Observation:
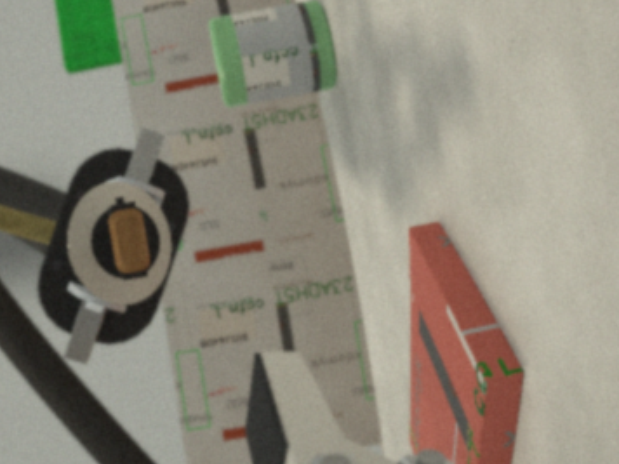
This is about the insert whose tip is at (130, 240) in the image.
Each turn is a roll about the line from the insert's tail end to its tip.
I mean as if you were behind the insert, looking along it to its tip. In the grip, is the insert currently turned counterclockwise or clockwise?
clockwise
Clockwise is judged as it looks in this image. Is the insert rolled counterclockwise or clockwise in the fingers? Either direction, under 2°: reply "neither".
counterclockwise
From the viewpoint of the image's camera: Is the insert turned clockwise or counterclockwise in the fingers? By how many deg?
counterclockwise, 29°
